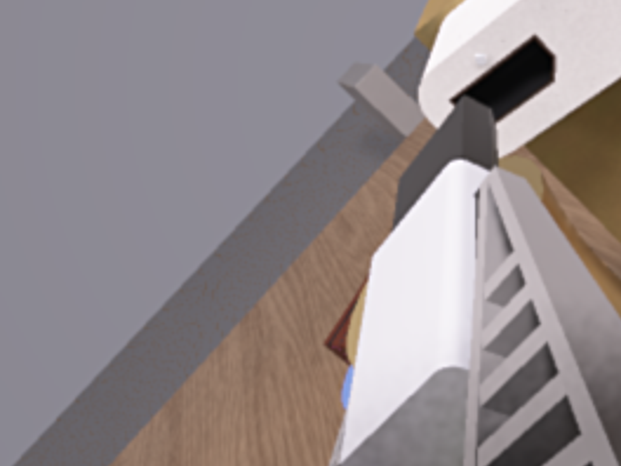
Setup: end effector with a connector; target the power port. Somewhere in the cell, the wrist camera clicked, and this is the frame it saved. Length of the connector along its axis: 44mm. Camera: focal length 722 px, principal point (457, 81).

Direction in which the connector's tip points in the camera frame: [0.03, -0.56, 0.83]
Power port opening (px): (507, 85)
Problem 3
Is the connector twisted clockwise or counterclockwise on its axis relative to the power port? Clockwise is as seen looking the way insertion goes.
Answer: Counterclockwise
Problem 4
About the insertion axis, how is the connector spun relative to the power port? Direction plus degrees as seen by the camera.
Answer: CCW 15°
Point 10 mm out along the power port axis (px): (503, 115)
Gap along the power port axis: 0.0214 m
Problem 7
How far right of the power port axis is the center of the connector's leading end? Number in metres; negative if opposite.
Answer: -0.0068
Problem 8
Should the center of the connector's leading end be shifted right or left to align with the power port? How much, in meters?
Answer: Right, 0.0068 m
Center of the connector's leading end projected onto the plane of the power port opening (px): (468, 80)
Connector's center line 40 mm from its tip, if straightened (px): (398, 368)
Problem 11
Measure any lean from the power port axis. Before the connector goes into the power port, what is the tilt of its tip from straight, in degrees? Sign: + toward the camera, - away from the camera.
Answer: +5°
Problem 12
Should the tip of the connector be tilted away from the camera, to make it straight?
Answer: Yes
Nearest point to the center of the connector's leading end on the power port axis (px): (498, 154)
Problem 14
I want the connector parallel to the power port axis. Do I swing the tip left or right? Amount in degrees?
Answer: Right, 6°
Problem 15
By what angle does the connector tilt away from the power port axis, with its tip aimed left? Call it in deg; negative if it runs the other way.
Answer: 6
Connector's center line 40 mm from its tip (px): (438, 399)
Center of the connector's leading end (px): (451, 148)
